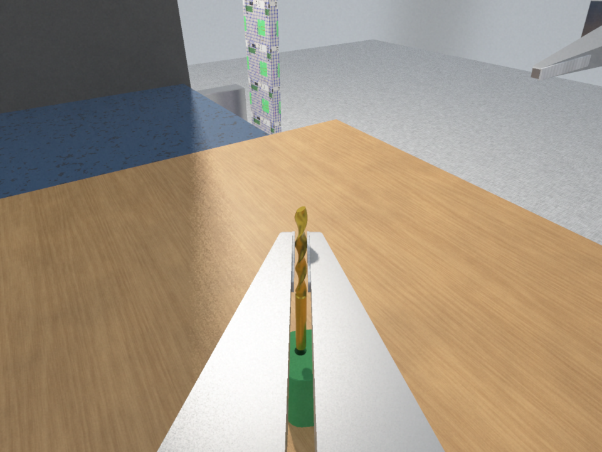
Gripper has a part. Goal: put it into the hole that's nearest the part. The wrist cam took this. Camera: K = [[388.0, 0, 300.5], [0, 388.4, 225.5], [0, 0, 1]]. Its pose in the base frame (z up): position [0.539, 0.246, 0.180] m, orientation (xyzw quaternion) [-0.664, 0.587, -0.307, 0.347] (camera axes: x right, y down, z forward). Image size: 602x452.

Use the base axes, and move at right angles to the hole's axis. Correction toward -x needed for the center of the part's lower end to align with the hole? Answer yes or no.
no
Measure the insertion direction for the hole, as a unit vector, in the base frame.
[0.00, 0.00, -1.00]
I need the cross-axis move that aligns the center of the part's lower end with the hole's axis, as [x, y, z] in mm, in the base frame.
[2.7, 0.6, 0.0]
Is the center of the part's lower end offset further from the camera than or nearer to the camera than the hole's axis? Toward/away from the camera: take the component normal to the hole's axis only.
nearer
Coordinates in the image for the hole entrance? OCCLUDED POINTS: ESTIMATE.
(300, 350)
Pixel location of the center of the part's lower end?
(301, 346)
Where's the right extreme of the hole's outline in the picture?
(306, 350)
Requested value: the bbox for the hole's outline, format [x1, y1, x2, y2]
[294, 345, 306, 355]
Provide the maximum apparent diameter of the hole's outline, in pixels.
12 px
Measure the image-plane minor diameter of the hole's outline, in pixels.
10 px
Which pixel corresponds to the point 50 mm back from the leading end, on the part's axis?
(301, 256)
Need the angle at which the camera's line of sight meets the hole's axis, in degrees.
37°
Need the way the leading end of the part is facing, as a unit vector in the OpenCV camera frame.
[0.00, 0.82, 0.57]
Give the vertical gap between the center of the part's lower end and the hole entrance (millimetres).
6.2 mm
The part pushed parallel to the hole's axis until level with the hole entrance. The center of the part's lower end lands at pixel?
(301, 355)
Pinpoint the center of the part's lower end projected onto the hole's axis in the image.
(300, 341)
